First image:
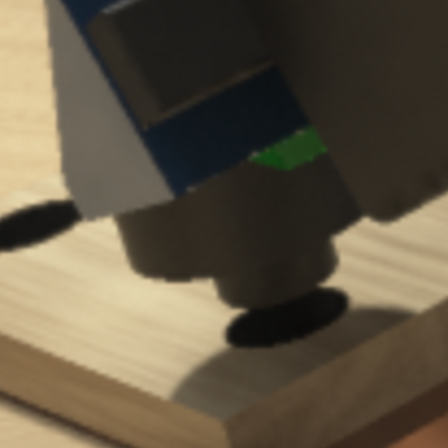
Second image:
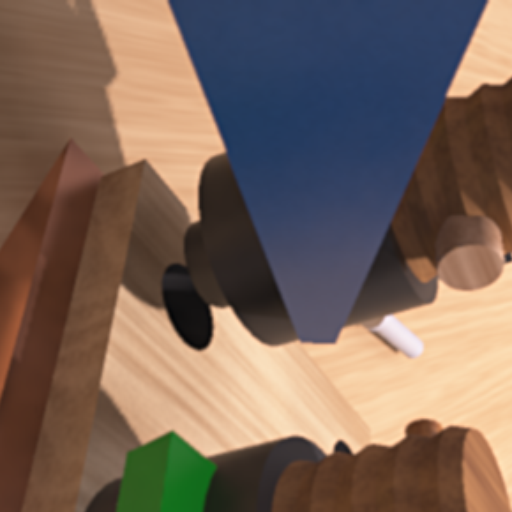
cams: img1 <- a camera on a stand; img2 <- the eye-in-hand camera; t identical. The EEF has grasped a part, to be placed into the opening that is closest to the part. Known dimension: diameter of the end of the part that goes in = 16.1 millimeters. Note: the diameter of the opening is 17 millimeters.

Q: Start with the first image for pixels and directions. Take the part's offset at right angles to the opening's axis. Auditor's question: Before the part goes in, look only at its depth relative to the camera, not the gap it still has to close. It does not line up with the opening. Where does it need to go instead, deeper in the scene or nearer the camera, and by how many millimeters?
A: Deeper in the scene, 6.3 mm
